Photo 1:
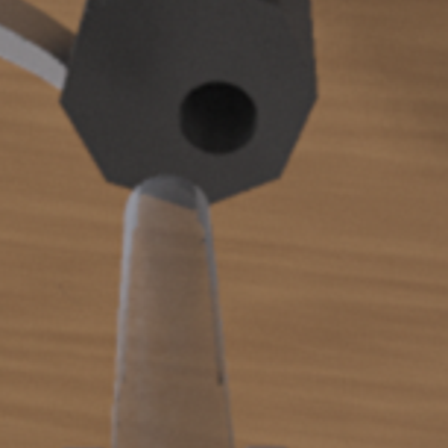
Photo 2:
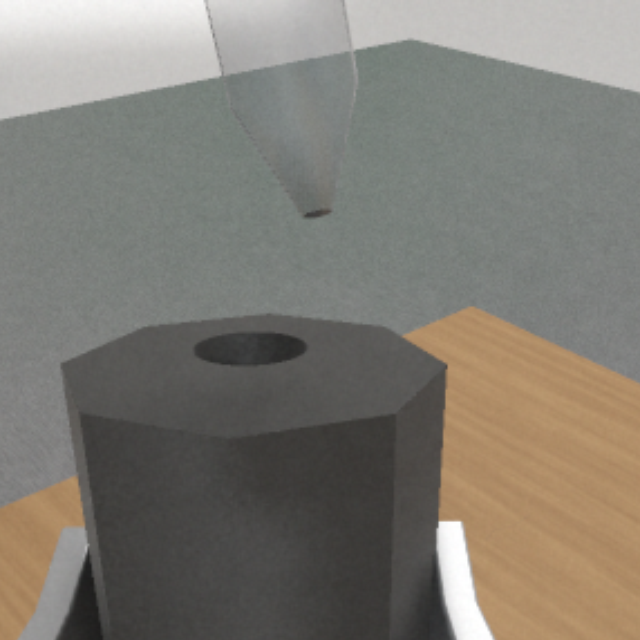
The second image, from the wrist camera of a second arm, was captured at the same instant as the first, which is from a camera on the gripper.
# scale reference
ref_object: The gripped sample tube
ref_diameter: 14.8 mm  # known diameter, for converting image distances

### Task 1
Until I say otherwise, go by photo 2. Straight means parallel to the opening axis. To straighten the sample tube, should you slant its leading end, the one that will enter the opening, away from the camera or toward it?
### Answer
toward
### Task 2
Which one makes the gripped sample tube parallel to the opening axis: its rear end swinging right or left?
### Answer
Right
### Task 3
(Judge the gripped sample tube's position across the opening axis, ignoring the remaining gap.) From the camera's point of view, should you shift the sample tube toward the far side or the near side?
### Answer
The far side
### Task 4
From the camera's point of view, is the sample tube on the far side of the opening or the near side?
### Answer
The near side
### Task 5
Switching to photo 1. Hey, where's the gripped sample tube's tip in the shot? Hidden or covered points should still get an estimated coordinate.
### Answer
[167, 188]
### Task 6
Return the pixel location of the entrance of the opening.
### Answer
[218, 118]
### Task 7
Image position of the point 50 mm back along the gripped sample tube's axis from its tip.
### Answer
[170, 313]
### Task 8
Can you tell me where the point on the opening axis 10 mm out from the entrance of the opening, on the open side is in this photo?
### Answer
[216, 145]
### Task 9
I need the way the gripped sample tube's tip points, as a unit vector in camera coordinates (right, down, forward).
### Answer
[-0.05, -0.53, 0.85]
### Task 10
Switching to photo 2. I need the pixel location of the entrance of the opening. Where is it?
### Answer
[250, 347]
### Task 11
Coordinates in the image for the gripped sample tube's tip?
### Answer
[317, 213]
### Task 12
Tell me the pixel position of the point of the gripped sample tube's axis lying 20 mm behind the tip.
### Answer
[280, 28]
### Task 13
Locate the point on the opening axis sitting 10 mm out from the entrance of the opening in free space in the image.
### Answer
[246, 272]
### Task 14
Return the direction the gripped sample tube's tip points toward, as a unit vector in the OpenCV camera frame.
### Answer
[0.19, 0.83, 0.52]
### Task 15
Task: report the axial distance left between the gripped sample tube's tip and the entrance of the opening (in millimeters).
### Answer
18 mm
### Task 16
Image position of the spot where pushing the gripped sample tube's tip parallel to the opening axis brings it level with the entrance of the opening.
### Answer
[319, 355]
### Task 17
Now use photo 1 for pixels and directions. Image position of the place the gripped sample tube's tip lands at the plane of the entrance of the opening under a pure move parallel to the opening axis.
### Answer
[172, 139]
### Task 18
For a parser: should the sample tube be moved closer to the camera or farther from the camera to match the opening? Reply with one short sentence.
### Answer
It should be moved closer to the camera.
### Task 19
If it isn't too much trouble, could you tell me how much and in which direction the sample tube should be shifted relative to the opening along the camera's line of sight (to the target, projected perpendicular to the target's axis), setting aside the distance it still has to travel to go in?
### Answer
5 mm toward the camera
